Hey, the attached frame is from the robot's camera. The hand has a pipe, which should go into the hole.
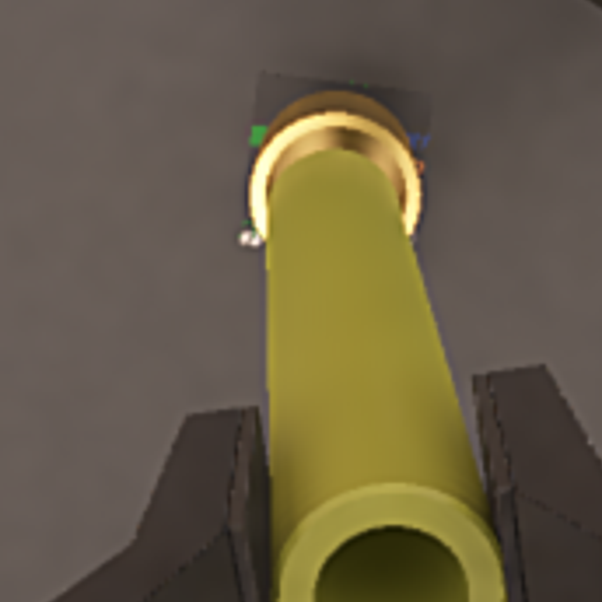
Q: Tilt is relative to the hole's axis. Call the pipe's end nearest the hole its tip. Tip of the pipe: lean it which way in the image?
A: Right
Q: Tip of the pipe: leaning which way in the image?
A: Left
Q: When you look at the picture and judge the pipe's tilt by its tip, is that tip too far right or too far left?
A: The tip is too far left.
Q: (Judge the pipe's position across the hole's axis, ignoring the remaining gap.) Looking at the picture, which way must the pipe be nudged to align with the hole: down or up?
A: Up
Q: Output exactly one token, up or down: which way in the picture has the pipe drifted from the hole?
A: down
